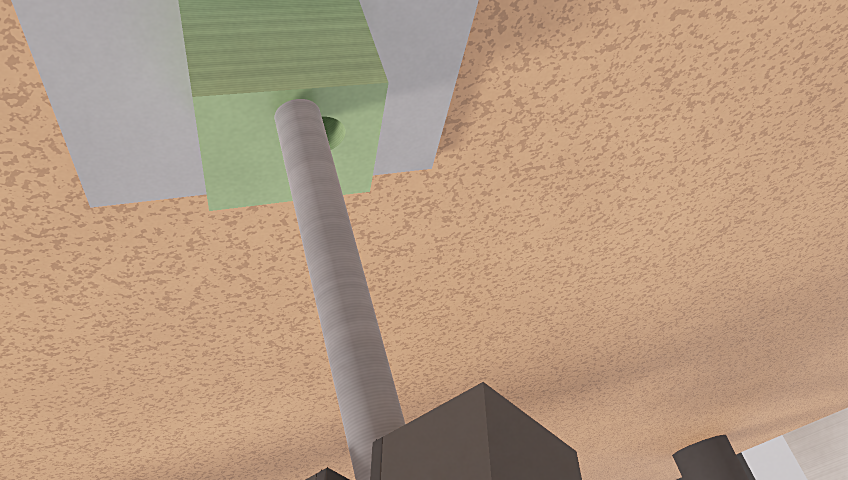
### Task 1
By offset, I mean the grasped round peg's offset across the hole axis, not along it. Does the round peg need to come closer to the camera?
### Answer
No.
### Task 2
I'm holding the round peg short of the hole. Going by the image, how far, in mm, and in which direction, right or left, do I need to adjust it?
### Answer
2 mm, right
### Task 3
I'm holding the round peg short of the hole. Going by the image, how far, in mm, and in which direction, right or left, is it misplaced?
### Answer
2 mm, left
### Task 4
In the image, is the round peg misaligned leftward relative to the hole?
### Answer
Yes
